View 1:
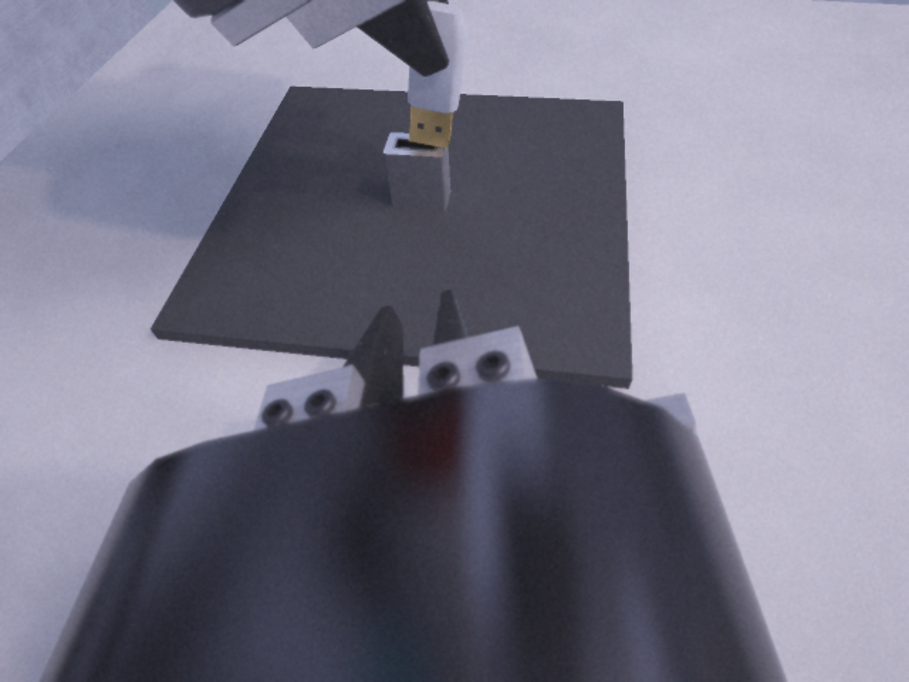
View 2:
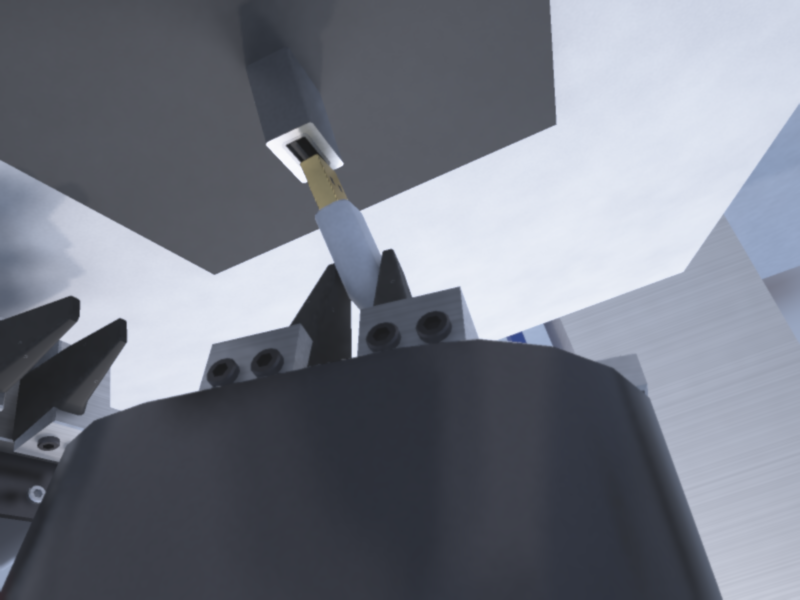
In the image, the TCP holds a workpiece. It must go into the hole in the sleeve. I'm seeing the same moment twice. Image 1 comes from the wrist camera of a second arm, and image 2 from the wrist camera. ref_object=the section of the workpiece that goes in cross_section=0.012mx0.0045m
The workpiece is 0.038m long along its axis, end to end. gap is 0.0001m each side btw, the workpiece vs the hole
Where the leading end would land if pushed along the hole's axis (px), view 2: [316, 163]
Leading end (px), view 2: [317, 167]
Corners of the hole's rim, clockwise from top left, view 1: [397, 138], [436, 140], [434, 150], [394, 148]
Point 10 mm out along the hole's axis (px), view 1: [412, 114]
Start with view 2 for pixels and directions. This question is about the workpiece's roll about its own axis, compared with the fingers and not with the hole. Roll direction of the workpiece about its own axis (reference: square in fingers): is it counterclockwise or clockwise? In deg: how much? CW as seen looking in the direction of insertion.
Clockwise, 1.6 degrees
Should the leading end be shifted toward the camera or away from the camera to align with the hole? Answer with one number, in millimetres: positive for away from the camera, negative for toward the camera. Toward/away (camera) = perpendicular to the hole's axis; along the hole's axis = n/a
-4
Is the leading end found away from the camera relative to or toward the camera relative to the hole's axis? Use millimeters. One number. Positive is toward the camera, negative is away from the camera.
-4
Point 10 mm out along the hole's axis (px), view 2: [318, 192]
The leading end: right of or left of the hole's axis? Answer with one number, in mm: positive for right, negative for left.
1
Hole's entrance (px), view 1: [415, 144]
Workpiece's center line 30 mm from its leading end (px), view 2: [370, 286]
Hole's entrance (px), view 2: [306, 154]
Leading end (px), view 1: [429, 141]
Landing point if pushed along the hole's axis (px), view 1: [429, 144]
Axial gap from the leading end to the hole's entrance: 1 mm
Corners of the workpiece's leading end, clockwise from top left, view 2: [298, 163], [316, 153], [335, 172], [318, 181]
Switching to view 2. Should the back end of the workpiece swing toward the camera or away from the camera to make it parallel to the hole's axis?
Toward
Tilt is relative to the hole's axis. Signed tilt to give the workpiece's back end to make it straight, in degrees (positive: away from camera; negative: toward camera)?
-7.3°
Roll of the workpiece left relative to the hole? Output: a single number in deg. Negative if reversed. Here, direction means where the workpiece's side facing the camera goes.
0.3
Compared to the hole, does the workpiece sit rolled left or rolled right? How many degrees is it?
Left, 0.3 degrees
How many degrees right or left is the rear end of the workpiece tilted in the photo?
6.3° right.
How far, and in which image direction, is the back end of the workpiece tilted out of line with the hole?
6.3° to the right
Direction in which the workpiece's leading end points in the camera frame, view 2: [-0.40, -0.89, 0.21]
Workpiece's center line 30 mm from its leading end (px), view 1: [439, 38]
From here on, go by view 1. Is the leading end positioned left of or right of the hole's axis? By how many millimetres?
Right, 4 mm
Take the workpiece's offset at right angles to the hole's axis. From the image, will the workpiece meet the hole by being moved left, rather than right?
Yes
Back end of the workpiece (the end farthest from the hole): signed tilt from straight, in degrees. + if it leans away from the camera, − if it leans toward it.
2.1°
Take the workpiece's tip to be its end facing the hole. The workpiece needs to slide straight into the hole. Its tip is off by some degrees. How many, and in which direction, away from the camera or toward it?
2.1 degrees, toward the camera.
